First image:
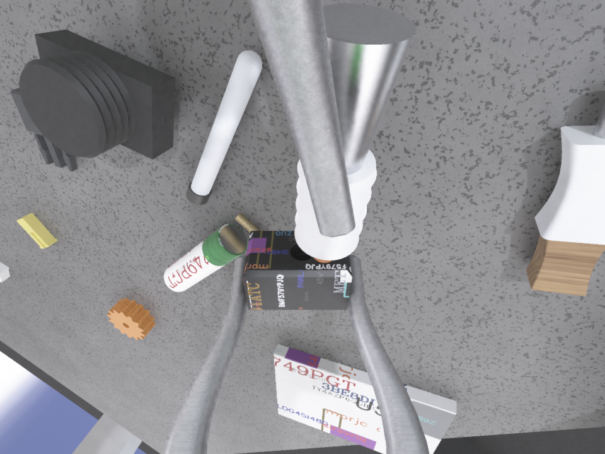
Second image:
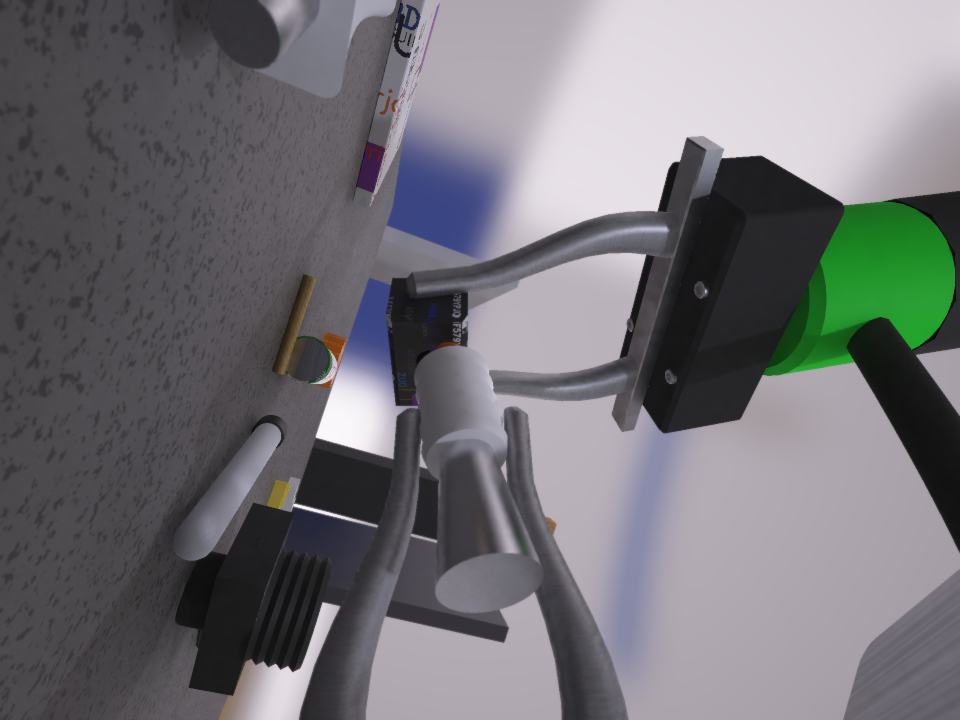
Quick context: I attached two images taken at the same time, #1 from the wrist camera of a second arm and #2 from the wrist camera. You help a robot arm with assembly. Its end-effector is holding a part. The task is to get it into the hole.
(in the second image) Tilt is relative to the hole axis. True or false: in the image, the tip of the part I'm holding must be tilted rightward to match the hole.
True
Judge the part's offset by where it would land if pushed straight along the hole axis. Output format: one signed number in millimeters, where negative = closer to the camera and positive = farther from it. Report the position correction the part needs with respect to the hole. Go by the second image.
7.0
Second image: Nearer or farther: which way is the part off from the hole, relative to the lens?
Nearer
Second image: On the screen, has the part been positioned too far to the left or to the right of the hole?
It has been positioned too far to the right.
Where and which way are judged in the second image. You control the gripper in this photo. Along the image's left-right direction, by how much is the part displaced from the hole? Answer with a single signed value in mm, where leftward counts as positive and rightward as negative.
-4.4 mm
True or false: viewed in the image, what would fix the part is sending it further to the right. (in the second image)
False
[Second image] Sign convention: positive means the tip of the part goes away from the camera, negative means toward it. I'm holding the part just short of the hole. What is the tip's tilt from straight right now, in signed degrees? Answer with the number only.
3
